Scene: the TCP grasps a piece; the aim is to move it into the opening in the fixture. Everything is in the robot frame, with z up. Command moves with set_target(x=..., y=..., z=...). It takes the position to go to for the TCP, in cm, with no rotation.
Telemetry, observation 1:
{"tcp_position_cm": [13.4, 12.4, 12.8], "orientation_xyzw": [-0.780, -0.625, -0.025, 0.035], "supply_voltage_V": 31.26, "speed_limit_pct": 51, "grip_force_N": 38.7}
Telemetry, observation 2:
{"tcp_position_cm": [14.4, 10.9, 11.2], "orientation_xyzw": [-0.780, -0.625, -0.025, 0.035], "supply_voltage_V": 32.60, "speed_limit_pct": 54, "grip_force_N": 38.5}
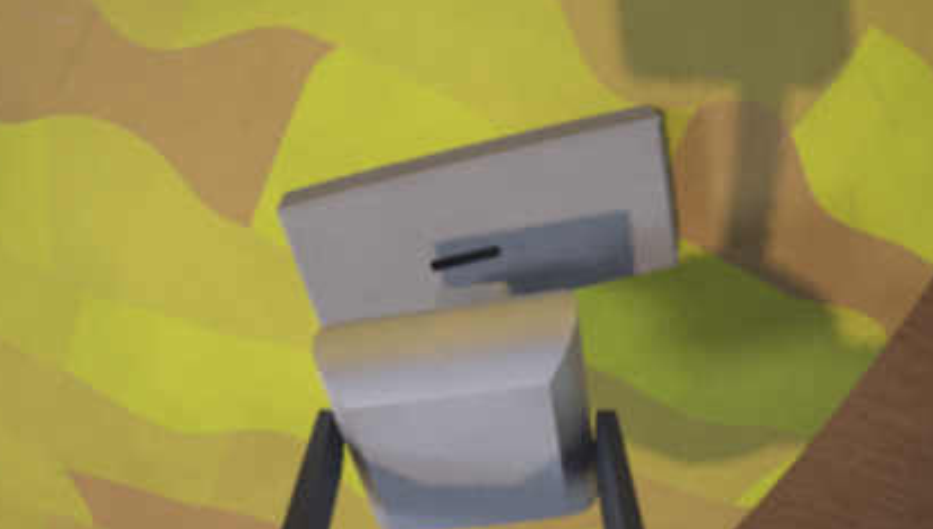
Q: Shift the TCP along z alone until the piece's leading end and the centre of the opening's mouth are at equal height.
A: set_target(x=14.4, y=10.9, z=10.1)
